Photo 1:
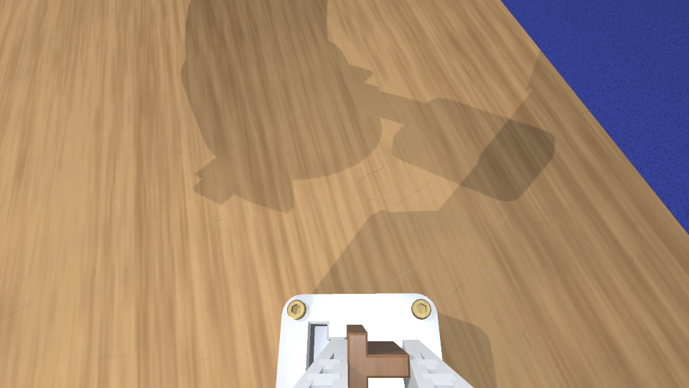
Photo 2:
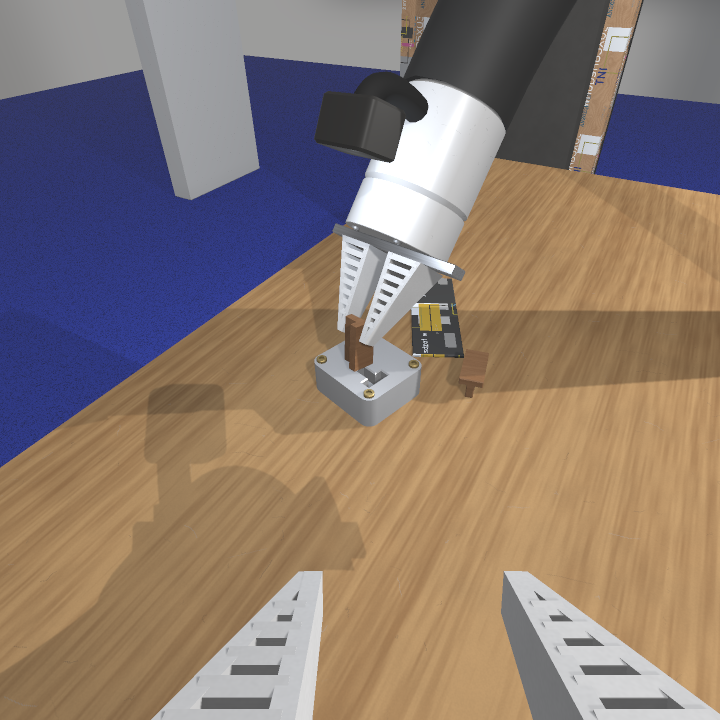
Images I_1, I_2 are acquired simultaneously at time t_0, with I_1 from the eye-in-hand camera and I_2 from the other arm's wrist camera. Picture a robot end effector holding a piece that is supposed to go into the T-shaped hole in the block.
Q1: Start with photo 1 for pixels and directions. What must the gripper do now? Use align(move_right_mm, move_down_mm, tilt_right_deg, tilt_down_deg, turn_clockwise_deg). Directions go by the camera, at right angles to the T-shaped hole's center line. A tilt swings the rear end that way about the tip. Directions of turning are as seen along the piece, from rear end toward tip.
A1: align(-12.6, 0.0, -5, -9, 0)
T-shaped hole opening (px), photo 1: x=332, y=349
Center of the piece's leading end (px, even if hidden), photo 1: x=369, y=348
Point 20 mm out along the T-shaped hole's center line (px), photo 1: x=324, y=346
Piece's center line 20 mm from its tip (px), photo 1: x=374, y=358
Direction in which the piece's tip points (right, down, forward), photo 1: [0.00, 0.30, 0.95]
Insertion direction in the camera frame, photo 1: [0.09, 0.44, 0.89]
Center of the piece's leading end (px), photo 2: x=355, y=363
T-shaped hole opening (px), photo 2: x=369, y=374
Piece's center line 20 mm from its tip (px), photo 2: x=356, y=335
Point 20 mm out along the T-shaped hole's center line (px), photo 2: x=369, y=349
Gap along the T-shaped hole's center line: 1.1 mm
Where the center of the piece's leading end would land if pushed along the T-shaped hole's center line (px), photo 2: x=355, y=364
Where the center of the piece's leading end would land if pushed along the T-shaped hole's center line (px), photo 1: x=369, y=349
